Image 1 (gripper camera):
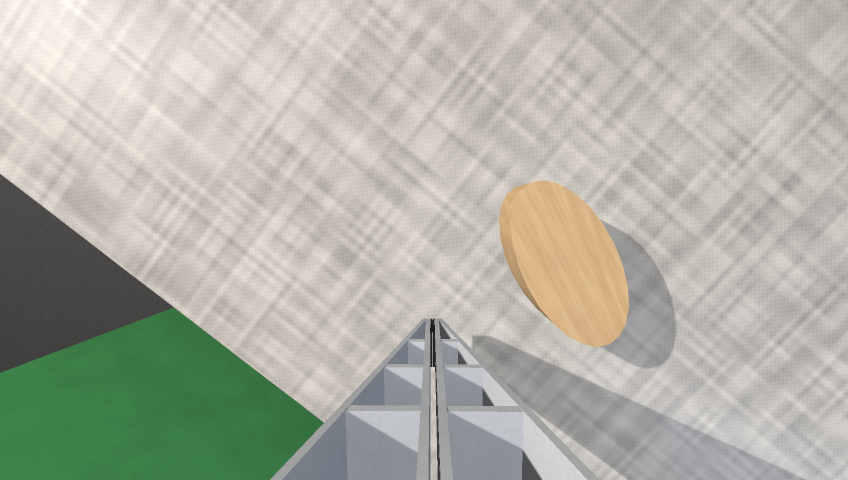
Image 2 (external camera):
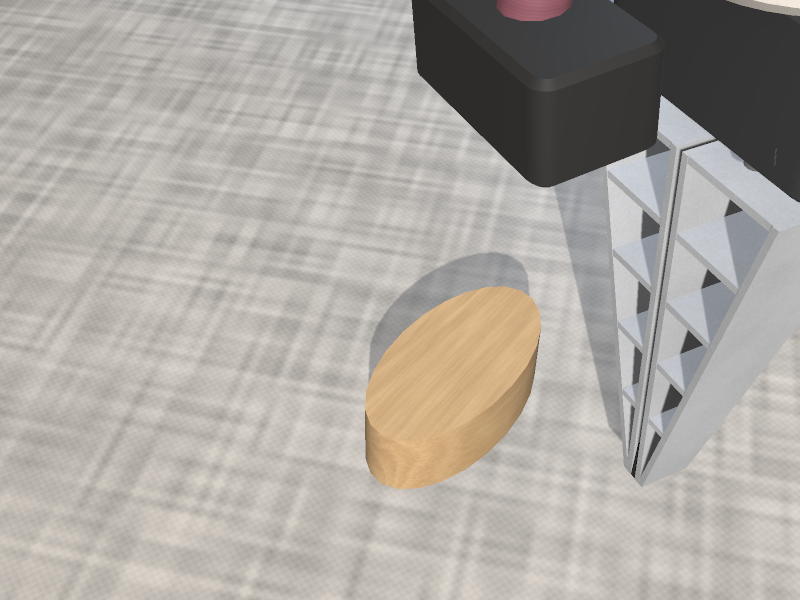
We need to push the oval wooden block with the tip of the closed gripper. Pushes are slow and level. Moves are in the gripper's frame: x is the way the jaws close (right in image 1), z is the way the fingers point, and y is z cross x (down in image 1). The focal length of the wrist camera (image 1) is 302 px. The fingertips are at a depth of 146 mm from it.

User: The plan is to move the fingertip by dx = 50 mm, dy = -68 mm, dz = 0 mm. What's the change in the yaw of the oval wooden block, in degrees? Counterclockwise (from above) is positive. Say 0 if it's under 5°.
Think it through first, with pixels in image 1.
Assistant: The push goes from (432, 335) to (541, 192).
In image 1, it goes mostly up.
The center of mass is at (559, 261). Projected to the push's height, it's at (563, 262).
The push's line passes left of the center of mass.
Pushing up, left of the center of mass, turns it clockwise.
Answer: -34
